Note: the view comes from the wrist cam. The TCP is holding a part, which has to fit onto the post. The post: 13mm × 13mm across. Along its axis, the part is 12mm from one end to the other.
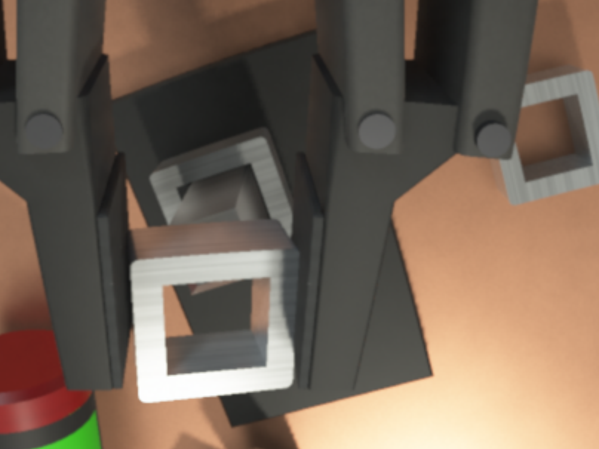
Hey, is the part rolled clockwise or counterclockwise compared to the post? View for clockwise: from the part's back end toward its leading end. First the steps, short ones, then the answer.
Across its leading end, its midline runs from (129, 298) to (277, 286)
Matched to the post, that would run from (135, 320) to (274, 263)
So it's rolled about 20° clockwise
So: Clockwise

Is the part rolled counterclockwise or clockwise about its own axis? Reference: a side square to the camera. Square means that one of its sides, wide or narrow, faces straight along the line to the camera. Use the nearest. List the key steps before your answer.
Across its leading end, its midline runs from (129, 298) to (277, 286)
Square to the camera, that would run from (133, 316) to (275, 267)
So it's rolled about 16° clockwise
So: Clockwise

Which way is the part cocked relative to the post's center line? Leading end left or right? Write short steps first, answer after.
Leading end at (204, 291)
10 mm back along its center line: (214, 320)
If it were straight, that would be at (197, 315)
The difference has a component of 18.3 px right
At about 6.32 px/mm, that's 18.3 / 6.32 = 2.9 mm
Its back end leans asin(2.9 / 10) = 17° that way, so its leading end points left
So: Left

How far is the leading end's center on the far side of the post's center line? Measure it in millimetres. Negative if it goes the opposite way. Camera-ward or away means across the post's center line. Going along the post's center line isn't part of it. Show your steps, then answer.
Leading end at (204, 291), post at (211, 255)
Gap along the axis ≈ 6.5 mm
Pushed straight on, it lands at (208, 277)
Its miss has a component of 21.9 px away from the camera
Scale that way ≈ 5.25 px/mm
Offset = 21.9 / 5.25 = 4.2 mm
So: +4.2

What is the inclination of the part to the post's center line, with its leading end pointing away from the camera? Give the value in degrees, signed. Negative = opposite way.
-1

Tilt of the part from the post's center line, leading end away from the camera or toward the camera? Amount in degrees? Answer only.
1 degree toward

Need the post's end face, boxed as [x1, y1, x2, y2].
[178, 224, 244, 285]

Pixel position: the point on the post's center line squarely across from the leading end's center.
(207, 268)
